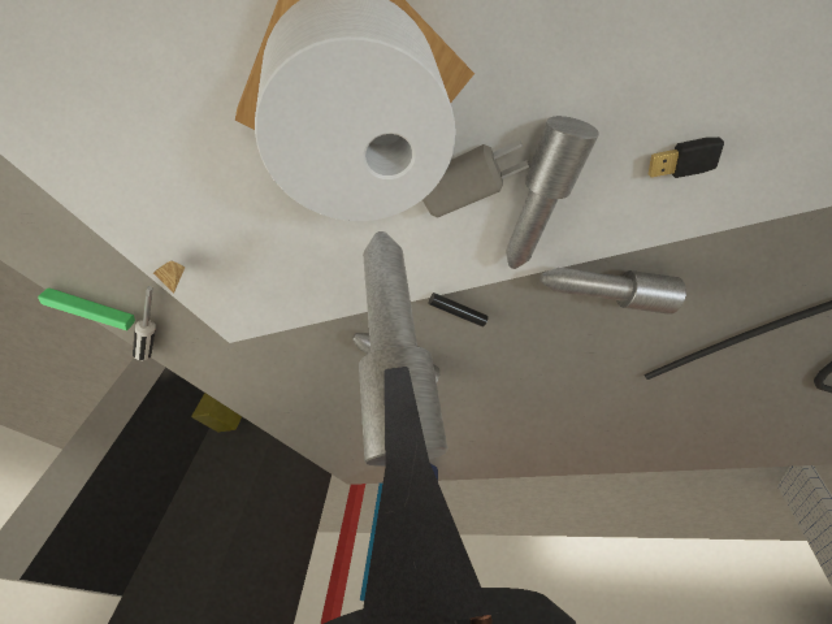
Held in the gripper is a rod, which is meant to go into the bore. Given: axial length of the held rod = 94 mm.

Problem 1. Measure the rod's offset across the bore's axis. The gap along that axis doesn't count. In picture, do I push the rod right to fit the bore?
Yes
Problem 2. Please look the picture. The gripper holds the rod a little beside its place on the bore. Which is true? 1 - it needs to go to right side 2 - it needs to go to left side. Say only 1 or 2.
1
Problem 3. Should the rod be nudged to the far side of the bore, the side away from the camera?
No
